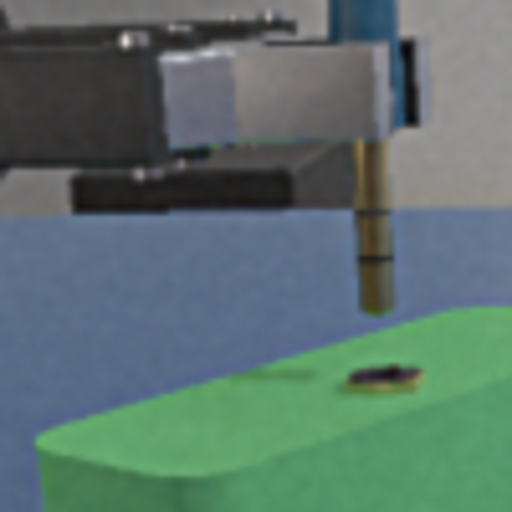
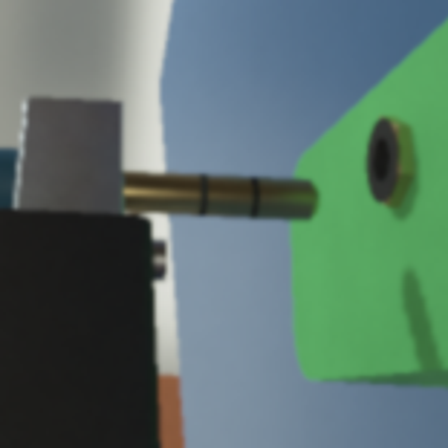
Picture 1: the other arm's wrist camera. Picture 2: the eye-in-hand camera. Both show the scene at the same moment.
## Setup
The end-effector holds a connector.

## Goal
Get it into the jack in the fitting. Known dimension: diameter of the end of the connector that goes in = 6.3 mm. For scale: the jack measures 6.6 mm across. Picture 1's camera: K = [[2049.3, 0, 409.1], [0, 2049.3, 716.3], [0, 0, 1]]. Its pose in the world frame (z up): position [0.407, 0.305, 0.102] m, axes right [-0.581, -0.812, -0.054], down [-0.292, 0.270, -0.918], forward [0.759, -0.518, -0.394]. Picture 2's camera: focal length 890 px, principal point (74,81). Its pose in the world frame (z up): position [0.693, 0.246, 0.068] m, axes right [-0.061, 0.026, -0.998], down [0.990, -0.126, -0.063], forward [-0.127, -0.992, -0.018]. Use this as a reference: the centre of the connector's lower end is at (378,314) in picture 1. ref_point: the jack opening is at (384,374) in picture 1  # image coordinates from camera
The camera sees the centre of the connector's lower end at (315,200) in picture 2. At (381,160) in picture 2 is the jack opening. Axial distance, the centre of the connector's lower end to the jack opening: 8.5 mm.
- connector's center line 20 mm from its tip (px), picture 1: (371,192)
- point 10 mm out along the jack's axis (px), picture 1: (381,314)
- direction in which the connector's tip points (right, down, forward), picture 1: [0.04, 0.93, 0.37]
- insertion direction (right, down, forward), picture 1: [0.05, 0.92, 0.39]
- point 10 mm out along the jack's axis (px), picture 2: (313,156)
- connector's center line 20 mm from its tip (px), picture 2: (181,194)
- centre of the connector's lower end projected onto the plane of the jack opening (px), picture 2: (371,203)
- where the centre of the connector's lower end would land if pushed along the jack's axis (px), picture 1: (381,363)
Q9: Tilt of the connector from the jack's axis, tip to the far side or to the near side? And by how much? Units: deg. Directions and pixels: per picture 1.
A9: 1 deg to the near side
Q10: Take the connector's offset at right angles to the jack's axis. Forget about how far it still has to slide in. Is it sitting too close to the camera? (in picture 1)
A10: No
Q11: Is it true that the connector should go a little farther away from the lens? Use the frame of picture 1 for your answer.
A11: No
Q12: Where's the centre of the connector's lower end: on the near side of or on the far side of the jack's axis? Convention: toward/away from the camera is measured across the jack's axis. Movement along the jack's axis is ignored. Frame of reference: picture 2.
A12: far side
